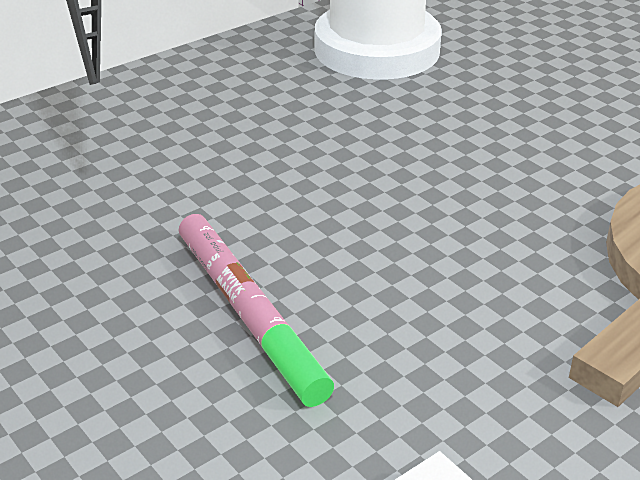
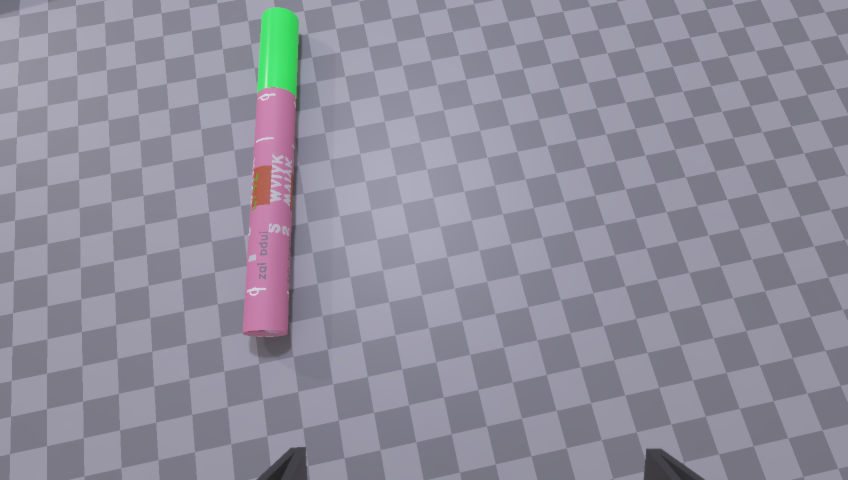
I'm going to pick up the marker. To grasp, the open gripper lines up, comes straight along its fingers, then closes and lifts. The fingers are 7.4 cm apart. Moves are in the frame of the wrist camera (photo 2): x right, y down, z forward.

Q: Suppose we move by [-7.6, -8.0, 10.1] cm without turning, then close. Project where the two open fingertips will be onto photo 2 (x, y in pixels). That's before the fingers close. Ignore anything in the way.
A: [171, 167] and [354, 166]

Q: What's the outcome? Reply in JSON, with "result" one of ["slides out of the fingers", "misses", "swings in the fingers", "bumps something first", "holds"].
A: {"result": "holds"}

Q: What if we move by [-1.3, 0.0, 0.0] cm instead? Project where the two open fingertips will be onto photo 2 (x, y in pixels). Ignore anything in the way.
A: [246, 470] and [582, 471]

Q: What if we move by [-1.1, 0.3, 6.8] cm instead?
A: [316, 395] and [532, 395]

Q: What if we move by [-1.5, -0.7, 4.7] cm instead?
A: [289, 382] and [532, 383]

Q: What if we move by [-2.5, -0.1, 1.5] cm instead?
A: [219, 441] and [519, 442]
